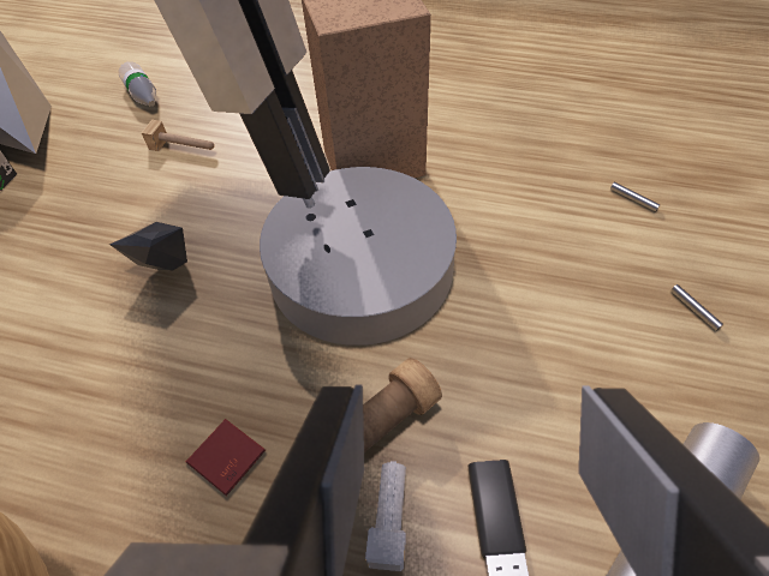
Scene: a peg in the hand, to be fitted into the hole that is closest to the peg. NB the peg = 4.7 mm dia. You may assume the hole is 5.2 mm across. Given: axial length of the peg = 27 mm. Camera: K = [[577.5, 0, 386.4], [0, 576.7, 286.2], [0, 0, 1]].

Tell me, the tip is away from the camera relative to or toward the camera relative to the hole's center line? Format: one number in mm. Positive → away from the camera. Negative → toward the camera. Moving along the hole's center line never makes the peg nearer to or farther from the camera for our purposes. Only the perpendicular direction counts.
0.9

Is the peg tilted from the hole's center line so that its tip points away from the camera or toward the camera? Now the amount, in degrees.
Unclear from this view: probably between 43° toward and 0°. I'd look again from closer, or from another side.

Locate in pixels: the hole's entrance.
(310, 217)

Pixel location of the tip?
(310, 204)

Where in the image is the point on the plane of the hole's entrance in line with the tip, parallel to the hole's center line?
(312, 215)

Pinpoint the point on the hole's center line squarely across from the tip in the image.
(308, 206)

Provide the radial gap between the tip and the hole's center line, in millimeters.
1.4 mm
